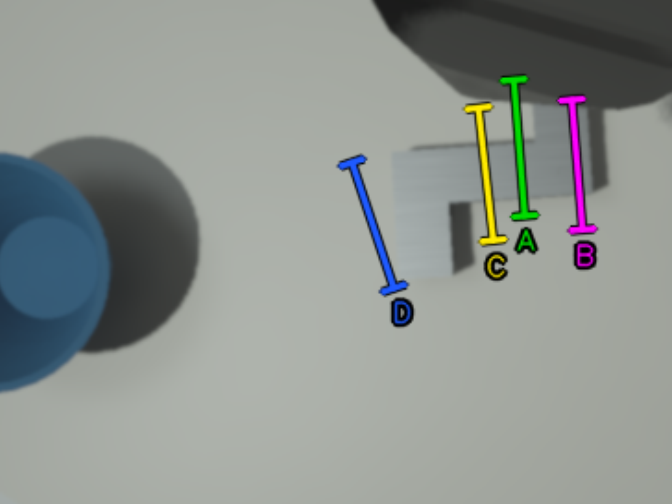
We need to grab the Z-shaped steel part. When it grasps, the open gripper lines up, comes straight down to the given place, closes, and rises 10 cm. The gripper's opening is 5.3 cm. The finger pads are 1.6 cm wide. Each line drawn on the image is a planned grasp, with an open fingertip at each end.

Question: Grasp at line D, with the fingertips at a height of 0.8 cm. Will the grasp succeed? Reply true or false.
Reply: false
